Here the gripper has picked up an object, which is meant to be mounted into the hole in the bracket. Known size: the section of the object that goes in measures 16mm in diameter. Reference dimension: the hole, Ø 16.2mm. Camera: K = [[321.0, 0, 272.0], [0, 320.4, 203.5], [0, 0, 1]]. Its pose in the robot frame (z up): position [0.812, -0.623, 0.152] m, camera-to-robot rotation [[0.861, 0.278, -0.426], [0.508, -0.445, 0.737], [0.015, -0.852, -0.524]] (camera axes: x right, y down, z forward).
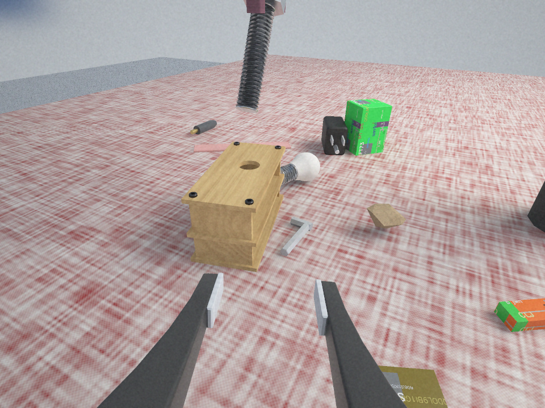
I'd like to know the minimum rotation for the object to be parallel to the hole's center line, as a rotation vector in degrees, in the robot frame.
[27, 5, 0]

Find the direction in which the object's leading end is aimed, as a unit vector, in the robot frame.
[0.08, -0.46, -0.89]

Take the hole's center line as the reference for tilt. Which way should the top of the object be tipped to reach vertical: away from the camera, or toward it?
toward

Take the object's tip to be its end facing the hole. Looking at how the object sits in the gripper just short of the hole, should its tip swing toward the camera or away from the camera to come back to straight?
Its tip should swing 25° away from the camera.

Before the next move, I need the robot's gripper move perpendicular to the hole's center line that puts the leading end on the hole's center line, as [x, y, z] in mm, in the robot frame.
[0.0, 1.5, 0.0]

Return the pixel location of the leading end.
x=246, y=110

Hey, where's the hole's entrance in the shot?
x=249, y=165

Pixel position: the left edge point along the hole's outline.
x=238, y=165

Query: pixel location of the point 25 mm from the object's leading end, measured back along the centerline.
x=252, y=72

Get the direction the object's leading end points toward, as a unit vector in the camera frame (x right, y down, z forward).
[-0.17, 0.98, 0.09]

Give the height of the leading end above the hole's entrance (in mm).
41.2

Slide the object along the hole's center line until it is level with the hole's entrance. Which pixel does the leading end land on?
x=248, y=165

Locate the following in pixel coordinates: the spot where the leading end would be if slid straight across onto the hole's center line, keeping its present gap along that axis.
x=247, y=109
